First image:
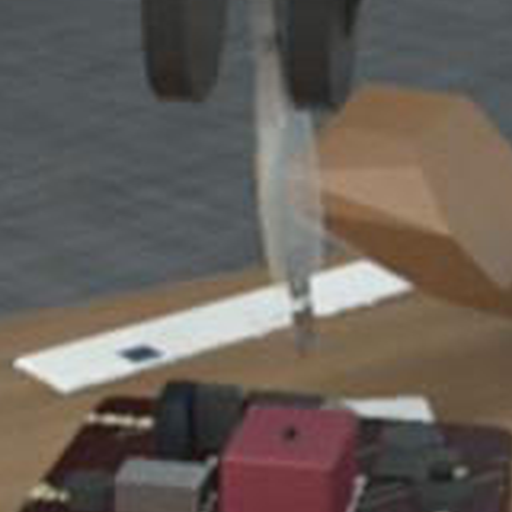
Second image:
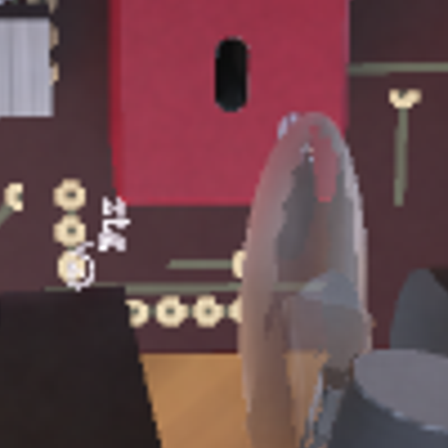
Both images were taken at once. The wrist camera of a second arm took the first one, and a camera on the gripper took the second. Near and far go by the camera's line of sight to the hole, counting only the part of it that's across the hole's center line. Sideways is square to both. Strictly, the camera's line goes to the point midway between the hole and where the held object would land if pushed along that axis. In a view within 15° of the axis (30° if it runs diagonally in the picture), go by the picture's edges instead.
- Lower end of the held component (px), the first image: x=306, y=353
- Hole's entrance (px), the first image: x=290, y=432
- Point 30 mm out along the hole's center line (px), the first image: x=288, y=195
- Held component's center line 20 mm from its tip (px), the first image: x=290, y=194
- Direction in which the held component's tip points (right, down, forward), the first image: [0.06, 0.88, 0.47]
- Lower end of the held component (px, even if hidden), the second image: x=287, y=133
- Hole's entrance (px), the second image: x=231, y=74
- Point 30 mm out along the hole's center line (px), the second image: x=287, y=248
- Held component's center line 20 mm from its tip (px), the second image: x=300, y=283
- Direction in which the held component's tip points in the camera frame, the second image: [0.09, -0.39, 0.91]
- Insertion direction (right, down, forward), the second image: [0.02, -0.35, 0.94]
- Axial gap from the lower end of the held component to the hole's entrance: 10.7 mm
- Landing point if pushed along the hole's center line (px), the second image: x=267, y=81
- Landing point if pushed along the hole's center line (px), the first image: x=307, y=435
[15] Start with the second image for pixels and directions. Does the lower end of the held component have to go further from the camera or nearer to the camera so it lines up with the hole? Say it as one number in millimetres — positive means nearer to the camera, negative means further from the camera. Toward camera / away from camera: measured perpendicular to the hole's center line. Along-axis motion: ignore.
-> 1.1
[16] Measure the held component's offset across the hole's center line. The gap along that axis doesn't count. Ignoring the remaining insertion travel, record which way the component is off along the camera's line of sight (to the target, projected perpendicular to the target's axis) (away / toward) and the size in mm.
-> Away, 1.1 mm
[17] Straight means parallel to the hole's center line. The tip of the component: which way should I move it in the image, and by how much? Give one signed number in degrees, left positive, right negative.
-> 5°
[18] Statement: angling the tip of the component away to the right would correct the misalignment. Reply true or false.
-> false
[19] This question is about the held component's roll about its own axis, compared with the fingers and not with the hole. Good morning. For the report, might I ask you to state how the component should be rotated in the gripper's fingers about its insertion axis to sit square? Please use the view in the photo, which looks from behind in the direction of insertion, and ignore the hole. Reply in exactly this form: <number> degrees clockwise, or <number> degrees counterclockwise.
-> 15 degrees counterclockwise
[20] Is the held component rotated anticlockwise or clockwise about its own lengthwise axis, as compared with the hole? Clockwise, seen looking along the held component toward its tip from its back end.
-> Clockwise
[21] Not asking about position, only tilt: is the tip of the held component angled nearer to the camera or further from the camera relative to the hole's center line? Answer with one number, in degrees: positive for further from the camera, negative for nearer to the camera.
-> -1
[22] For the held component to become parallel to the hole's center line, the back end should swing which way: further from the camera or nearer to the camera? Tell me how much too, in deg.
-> 1° nearer
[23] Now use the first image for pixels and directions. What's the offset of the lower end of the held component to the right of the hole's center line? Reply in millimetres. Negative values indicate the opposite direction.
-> 1.9
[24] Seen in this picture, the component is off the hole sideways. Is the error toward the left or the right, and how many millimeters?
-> Toward the right, 1.9 mm
